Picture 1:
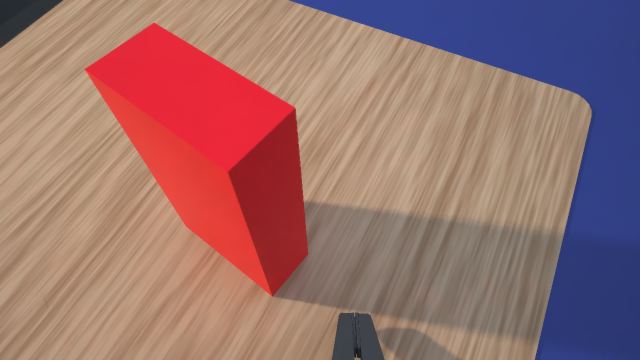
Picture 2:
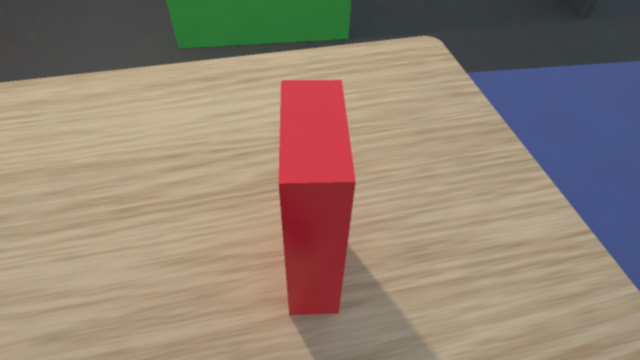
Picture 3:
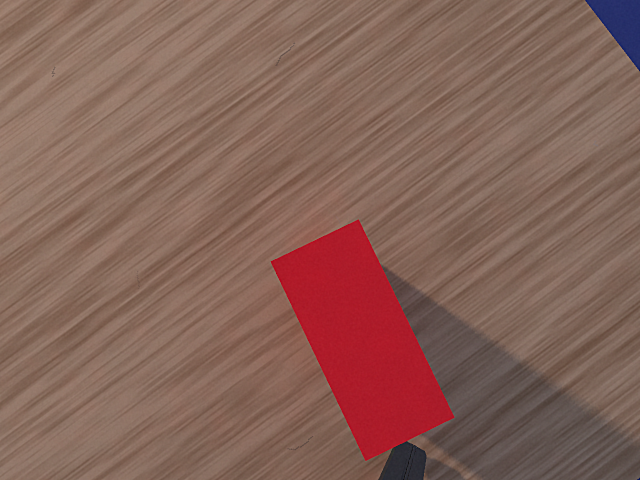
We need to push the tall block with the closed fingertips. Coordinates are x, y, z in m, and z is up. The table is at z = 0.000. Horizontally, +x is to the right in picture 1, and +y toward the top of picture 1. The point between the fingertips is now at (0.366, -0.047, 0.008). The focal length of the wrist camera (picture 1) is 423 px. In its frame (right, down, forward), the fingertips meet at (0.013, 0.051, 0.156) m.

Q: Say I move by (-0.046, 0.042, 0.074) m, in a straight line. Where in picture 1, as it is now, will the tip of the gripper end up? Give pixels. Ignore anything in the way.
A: (195, 92)

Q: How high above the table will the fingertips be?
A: 0.083 m

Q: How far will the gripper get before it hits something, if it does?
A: About 0.042 m

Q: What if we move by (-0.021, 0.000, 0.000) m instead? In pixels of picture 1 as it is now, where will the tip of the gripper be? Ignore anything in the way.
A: (298, 317)
